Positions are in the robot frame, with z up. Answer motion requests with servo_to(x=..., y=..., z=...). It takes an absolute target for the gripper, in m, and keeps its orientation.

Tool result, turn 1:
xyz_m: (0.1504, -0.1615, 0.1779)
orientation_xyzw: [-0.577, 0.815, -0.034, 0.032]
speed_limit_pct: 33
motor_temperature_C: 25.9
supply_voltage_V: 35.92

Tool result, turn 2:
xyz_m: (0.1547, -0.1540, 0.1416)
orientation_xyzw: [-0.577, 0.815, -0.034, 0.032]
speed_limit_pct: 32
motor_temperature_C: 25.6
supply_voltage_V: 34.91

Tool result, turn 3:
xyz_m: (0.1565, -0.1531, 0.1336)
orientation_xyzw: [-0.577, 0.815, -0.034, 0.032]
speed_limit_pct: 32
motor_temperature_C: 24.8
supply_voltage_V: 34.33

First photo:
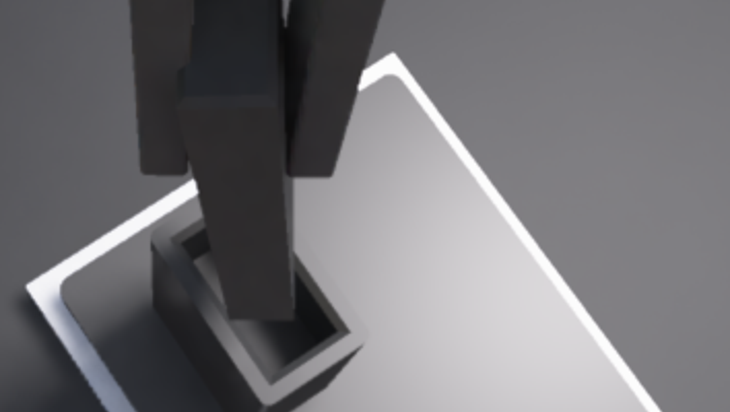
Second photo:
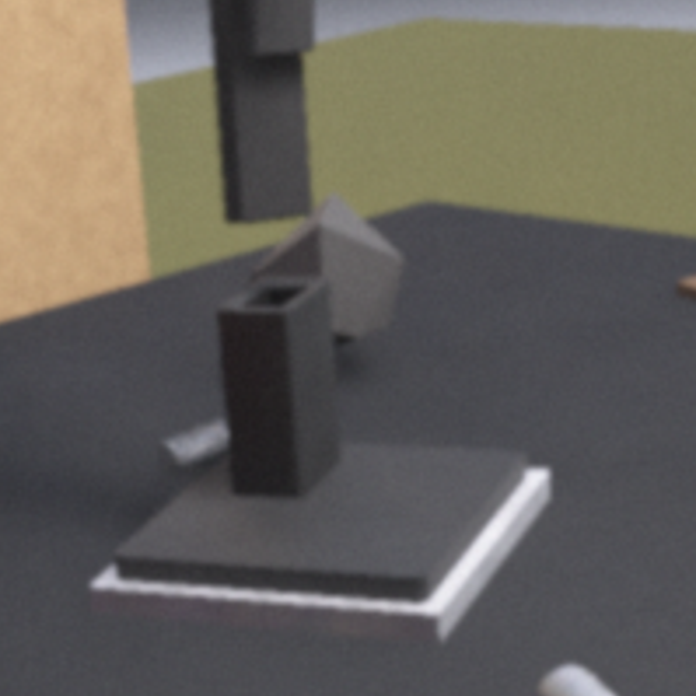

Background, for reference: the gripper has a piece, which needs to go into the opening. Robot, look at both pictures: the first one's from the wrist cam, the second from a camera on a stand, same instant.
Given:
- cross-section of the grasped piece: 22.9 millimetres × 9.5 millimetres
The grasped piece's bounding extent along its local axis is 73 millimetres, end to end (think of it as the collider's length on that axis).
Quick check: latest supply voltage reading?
34.33 V
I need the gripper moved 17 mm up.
servo_to(x=0.1565, y=-0.1531, z=0.1506)
